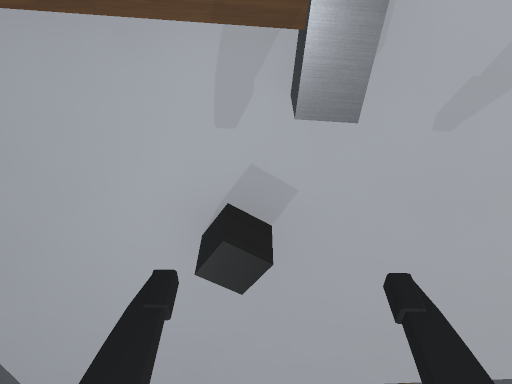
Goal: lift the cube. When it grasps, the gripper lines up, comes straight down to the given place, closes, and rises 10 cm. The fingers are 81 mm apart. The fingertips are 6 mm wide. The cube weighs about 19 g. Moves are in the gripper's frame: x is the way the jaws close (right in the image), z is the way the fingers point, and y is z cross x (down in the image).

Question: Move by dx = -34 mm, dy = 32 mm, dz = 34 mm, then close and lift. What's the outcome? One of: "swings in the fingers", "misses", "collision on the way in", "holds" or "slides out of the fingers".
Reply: slides out of the fingers

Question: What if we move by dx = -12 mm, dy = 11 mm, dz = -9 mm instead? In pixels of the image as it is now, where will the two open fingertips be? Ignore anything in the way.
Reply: (146, 313) and (354, 316)

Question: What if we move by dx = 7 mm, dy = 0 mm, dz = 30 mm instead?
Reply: (206, 225) and (382, 227)

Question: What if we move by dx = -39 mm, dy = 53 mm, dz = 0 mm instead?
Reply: (109, 348) and (277, 350)

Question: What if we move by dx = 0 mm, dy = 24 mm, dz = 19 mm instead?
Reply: (191, 277) and (362, 280)
